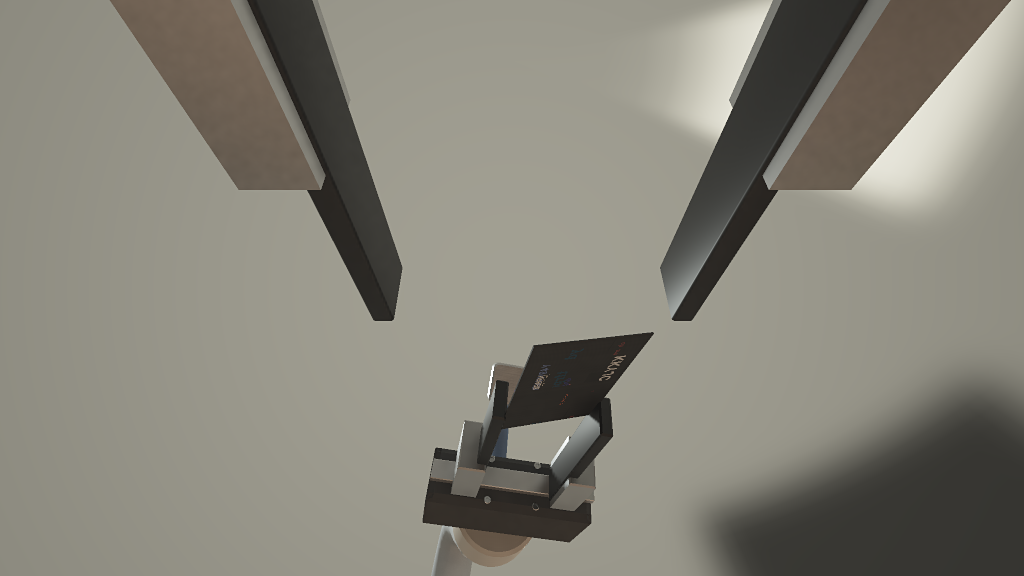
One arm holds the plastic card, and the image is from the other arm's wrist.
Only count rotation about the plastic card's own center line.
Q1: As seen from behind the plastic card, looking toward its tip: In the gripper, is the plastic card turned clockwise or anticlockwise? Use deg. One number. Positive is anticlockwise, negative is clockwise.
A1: -18

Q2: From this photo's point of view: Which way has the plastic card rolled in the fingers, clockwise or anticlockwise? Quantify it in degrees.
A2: Anticlockwise, 18 degrees

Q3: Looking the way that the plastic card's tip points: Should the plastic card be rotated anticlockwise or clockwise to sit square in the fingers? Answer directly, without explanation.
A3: Anticlockwise
